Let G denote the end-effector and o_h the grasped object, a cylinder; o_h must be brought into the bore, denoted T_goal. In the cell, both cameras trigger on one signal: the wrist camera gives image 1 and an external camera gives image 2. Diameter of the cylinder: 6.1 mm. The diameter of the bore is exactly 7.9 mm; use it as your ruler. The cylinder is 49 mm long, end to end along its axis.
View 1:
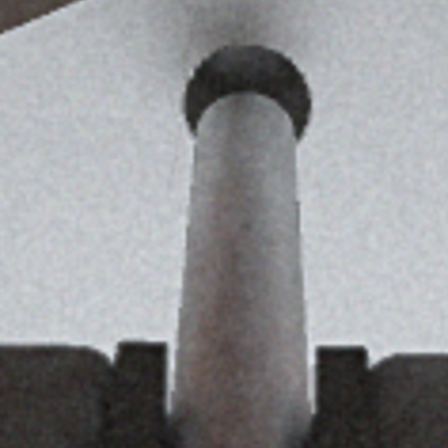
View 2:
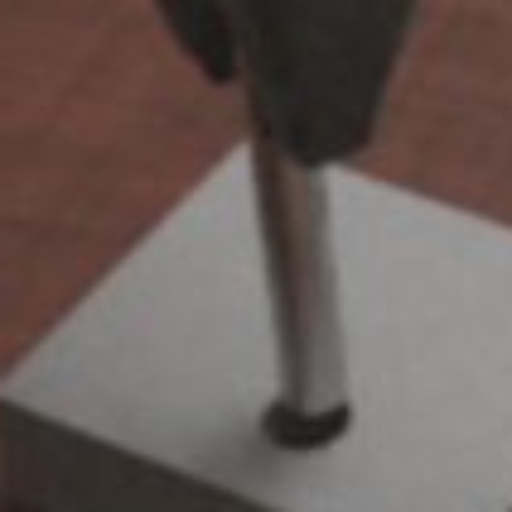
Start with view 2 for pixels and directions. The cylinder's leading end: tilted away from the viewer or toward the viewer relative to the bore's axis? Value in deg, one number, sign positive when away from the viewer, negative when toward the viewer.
0

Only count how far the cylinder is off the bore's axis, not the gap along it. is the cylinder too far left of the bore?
no

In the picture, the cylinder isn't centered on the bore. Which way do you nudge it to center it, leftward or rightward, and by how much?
Leftward, 1 mm

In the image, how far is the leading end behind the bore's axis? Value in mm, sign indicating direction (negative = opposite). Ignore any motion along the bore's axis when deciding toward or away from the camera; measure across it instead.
0
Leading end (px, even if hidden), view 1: (245, 134)
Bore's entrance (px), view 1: (247, 105)
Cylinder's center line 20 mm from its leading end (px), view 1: (242, 275)
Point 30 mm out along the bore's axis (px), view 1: (243, 328)
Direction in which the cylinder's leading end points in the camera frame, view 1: [0.01, -0.31, 0.95]
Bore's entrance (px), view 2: (306, 417)
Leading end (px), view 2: (316, 396)
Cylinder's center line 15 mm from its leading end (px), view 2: (300, 269)
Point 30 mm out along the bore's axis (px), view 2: (275, 159)
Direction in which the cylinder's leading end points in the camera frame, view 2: [0.01, 0.81, 0.58]
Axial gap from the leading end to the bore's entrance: 2 mm
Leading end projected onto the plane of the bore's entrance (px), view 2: (318, 412)
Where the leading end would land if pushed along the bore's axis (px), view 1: (245, 123)
